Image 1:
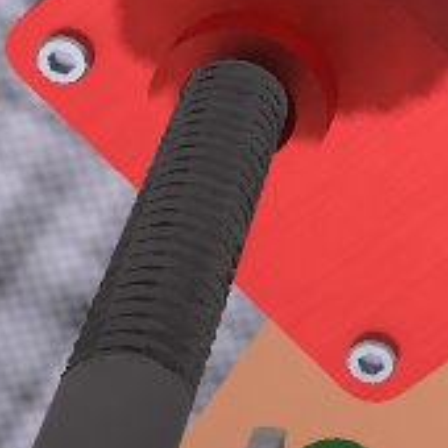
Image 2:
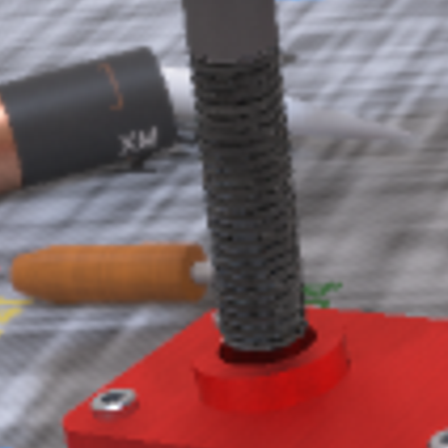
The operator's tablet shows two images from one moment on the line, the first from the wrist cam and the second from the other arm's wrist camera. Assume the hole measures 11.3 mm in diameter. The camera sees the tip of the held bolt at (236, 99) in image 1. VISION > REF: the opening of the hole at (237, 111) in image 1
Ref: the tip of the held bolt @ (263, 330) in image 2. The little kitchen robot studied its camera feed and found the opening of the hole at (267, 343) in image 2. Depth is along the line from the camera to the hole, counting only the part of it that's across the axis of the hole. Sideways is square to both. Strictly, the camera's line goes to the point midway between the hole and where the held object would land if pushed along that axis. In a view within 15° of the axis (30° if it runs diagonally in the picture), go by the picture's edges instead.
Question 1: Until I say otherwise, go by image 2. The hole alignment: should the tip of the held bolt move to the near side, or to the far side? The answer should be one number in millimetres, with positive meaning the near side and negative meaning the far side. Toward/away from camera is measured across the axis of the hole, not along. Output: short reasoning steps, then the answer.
Image 2: leading end at (263, 330), hole at (267, 343)
Image 1: leading end at (236, 99), hole at (237, 111)
Let g be the gap along the axis, d the offset away from image 2's camera, and s the offset to the right in image 2
s ≈ -0.1 mm
In image 2 it looks 1.5 mm out along the axis: 0.92 g + 0.39 d = 1.5
In image 1 it looks -0.9 mm out along the axis: 0.56 g - 0.78 d - 0.28 s = -0.9
Solving: g = 0.9 mm, d = 1.8 mm
Answer: 1.8
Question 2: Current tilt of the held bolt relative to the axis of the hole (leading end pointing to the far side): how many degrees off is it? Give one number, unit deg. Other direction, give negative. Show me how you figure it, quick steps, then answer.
If it were straight, the held bolt would be seen about 67° from end-on
It's seen about 59° from end-on
Its rear end leans 67 - 59 = 8° to the near side, so its leading end points to the far side
Answer: 8
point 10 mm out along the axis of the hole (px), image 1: (203, 169)
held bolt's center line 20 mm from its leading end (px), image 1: (179, 252)
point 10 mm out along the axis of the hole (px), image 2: (250, 261)
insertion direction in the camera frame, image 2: [0.15, 0.93, 0.34]
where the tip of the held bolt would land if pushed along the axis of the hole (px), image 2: (265, 337)
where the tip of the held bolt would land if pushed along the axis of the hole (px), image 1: (238, 94)
